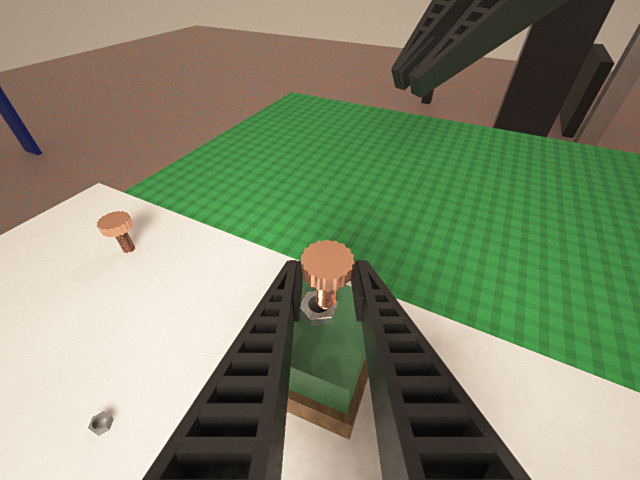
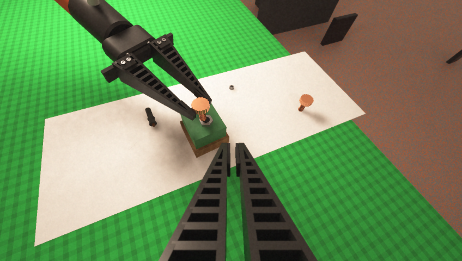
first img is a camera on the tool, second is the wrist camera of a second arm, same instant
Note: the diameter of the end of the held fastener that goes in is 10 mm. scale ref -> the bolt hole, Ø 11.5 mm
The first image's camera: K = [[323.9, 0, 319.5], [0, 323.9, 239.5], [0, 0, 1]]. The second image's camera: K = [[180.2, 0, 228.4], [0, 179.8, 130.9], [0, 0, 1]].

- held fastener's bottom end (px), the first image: [325, 301]
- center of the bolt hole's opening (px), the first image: [318, 303]
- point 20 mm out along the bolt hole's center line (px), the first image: [318, 279]
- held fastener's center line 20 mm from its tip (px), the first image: [326, 277]
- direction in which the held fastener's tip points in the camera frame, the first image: [-0.01, 0.71, 0.71]
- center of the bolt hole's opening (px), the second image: [206, 119]
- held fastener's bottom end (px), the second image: [203, 118]
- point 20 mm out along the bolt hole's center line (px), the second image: [205, 111]
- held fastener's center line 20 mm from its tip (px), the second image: [201, 110]
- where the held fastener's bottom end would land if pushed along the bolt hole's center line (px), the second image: [203, 120]
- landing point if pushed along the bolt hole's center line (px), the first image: [325, 307]
